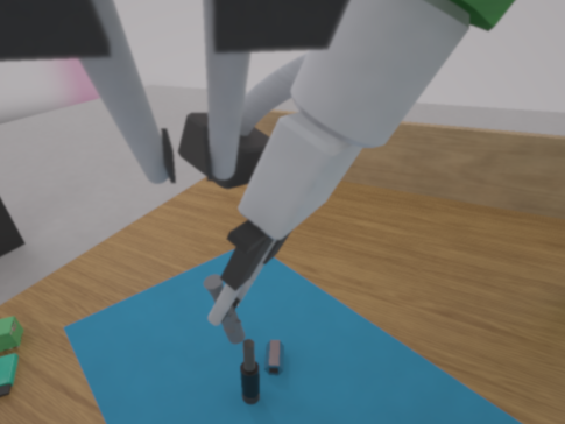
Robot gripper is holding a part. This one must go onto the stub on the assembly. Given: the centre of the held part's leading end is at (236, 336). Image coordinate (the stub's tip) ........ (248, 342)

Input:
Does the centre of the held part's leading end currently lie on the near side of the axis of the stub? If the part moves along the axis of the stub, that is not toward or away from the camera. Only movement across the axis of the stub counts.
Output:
no
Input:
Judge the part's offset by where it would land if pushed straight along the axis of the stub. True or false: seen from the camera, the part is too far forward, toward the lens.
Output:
False
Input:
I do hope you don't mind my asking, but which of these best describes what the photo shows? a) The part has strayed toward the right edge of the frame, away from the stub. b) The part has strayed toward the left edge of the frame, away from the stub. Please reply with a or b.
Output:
b
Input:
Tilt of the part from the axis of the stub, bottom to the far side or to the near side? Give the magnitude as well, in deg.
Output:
7° to the far side
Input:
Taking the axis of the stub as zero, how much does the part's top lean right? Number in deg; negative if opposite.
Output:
-11
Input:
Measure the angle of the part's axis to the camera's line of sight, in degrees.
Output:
36
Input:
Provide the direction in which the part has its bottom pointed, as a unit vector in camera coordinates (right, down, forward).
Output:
[0.23, 0.68, 0.70]
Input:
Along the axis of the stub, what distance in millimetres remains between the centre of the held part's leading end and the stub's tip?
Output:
1.8 mm
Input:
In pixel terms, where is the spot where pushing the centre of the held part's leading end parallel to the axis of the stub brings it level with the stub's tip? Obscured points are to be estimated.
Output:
(236, 338)
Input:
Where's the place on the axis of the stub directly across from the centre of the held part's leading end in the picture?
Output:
(248, 341)
